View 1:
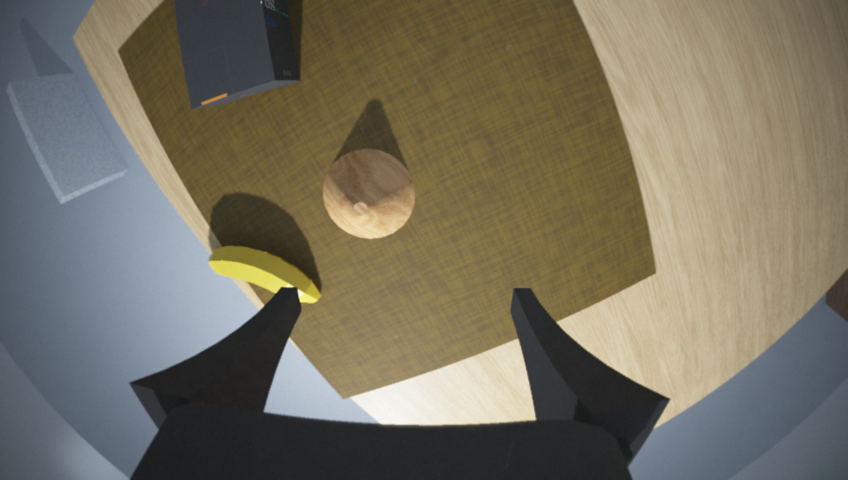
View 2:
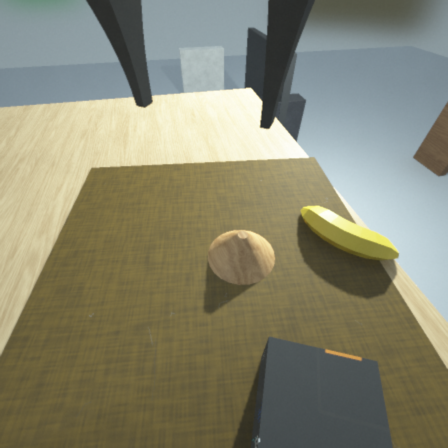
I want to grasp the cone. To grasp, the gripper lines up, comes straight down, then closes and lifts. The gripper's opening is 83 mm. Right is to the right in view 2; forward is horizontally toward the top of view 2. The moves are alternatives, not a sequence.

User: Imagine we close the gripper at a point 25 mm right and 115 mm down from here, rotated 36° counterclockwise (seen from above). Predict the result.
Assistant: It slips out as the fingers close.

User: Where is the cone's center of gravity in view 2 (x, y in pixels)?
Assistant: [241, 249]

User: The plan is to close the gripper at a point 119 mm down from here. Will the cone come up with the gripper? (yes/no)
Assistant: no
